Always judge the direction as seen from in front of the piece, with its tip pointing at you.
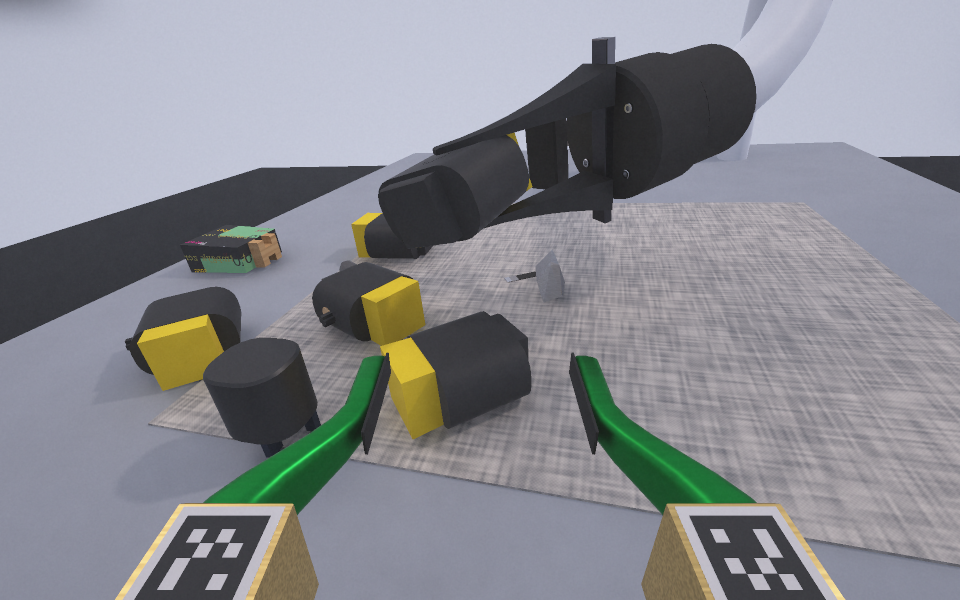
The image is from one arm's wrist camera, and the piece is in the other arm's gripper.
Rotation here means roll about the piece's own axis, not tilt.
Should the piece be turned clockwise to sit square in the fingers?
yes
